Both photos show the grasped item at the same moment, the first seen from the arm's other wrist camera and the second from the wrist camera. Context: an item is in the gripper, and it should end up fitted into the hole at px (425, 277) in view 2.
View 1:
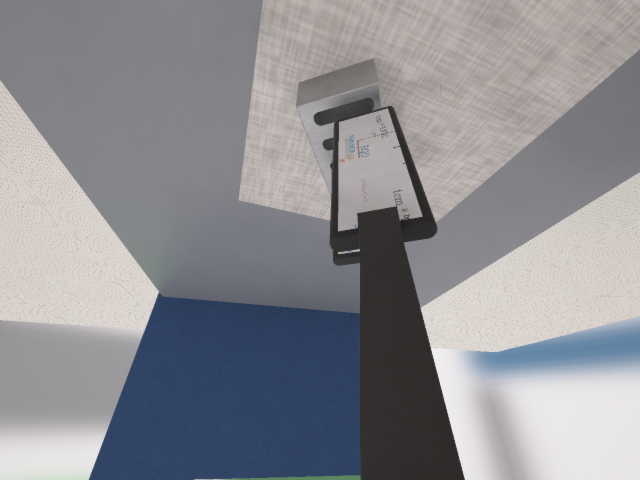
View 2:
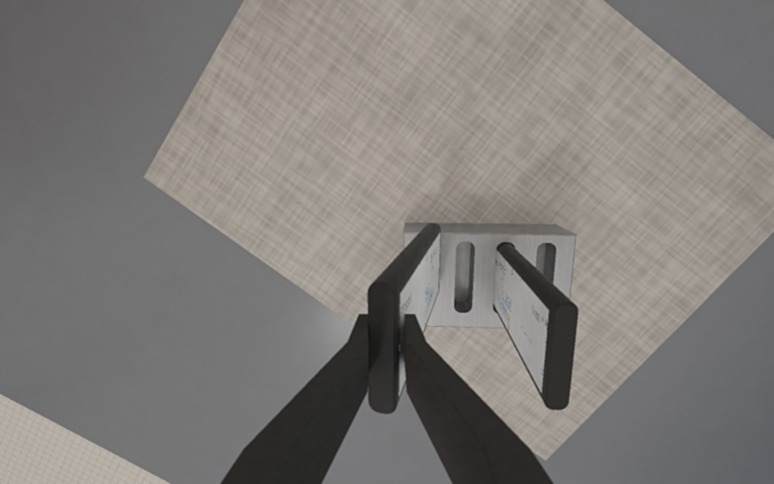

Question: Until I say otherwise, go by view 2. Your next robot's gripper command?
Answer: Swing the item's rear end 10° to the right, pivoting on its leading end. Move the item 6 mm to the left and 14 mm further from the camera. Then push it straight in.
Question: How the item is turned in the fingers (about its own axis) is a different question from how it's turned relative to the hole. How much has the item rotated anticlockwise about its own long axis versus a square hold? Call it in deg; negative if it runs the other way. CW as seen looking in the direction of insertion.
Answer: 0
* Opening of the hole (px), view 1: (343,112)
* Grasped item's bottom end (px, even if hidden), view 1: (363,119)
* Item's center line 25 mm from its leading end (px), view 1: (365,133)
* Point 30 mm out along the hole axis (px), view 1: (344,134)
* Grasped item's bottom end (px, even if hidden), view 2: (432,259)
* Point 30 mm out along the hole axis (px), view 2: (426,291)
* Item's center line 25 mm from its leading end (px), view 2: (426,269)
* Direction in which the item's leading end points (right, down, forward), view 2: [0.23, -0.19, 0.95]
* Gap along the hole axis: 10 mm
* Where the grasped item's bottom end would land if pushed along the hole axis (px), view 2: (431,255)
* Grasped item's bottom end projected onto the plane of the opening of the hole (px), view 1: (362,111)
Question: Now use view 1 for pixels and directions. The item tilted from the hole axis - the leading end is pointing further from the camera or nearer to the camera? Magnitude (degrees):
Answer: 10° further
